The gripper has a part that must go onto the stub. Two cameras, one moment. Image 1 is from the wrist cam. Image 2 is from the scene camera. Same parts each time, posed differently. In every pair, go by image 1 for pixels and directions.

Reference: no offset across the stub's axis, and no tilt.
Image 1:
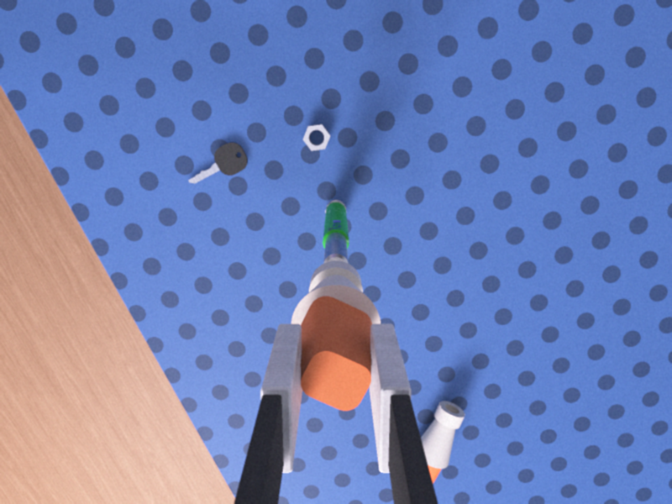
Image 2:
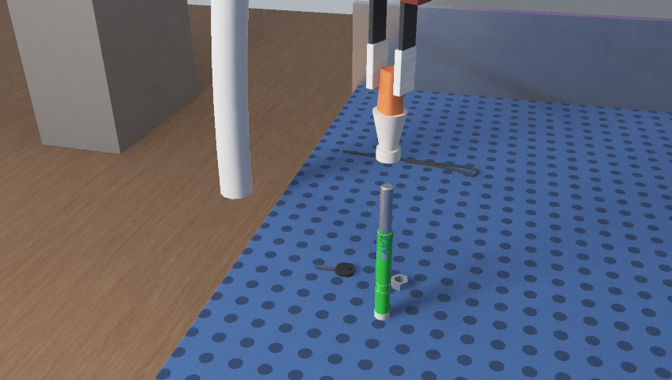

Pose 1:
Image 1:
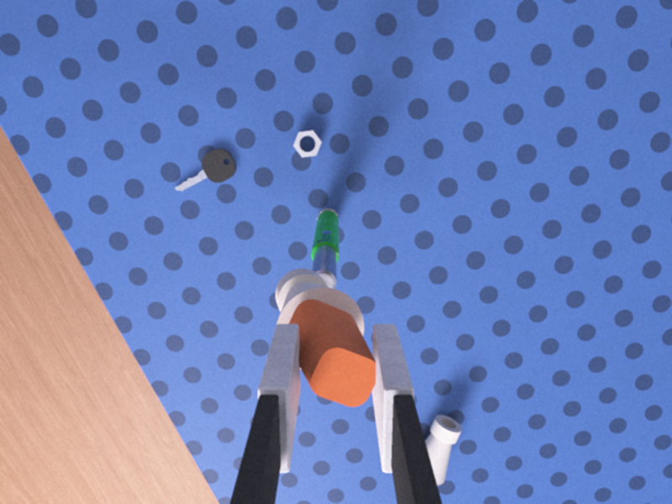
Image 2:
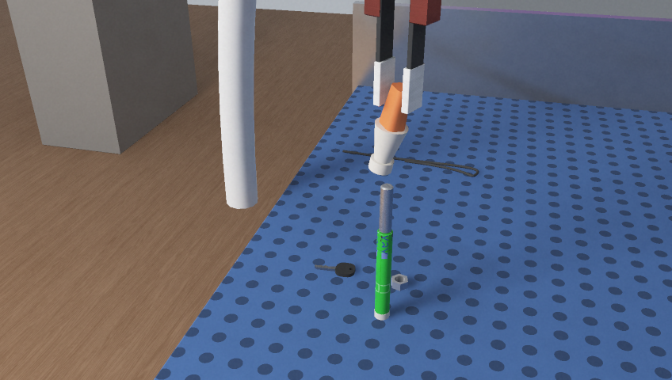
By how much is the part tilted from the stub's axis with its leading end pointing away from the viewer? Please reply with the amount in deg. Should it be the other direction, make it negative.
+4
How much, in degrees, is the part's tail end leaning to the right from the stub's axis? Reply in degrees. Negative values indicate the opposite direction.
+12
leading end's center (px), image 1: (301, 293)

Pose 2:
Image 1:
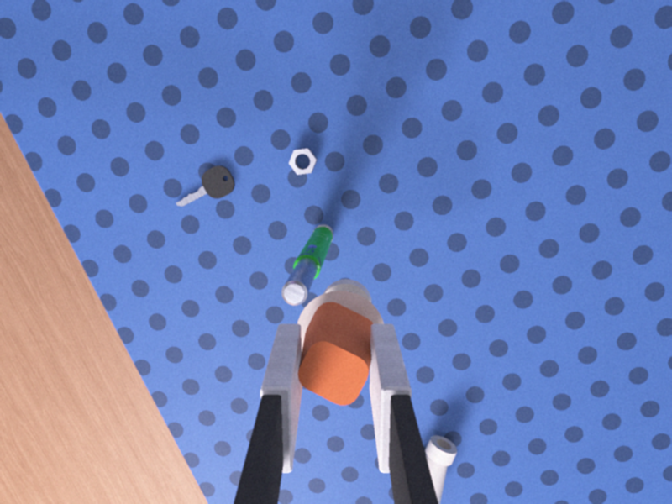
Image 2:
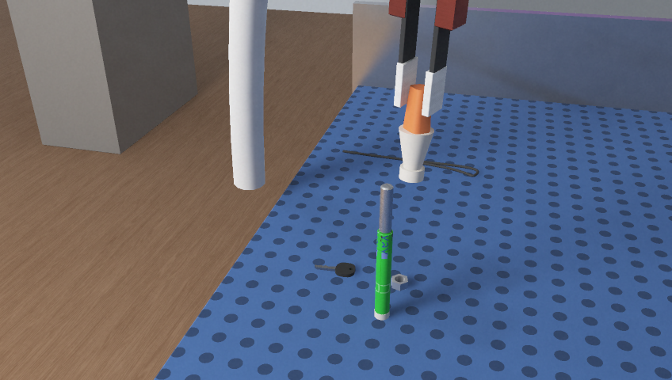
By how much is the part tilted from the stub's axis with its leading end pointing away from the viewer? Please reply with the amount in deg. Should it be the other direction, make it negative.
+5
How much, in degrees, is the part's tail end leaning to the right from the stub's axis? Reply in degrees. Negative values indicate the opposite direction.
-1
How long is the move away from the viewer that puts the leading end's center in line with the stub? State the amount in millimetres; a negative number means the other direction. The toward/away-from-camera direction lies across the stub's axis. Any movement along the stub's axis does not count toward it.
+7.5
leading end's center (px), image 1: (346, 304)

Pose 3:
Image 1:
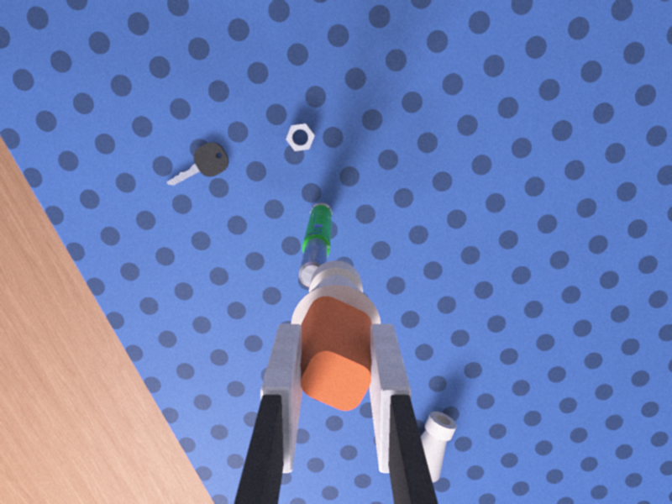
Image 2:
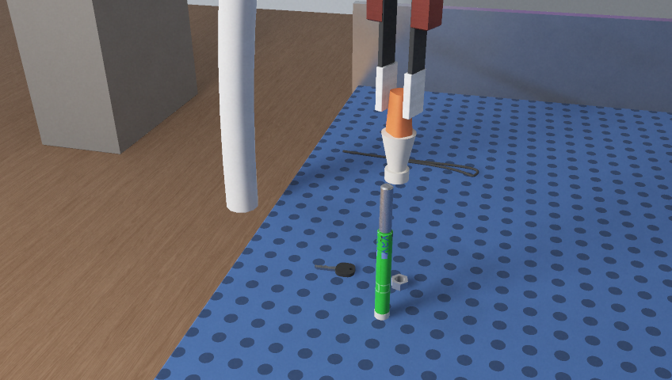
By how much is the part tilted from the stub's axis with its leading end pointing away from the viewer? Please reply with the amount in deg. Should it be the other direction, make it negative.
0
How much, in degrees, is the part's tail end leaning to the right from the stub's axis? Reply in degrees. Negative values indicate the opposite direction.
0
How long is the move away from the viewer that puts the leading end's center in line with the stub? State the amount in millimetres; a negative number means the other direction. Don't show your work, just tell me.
-0.1
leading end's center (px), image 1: (335, 285)
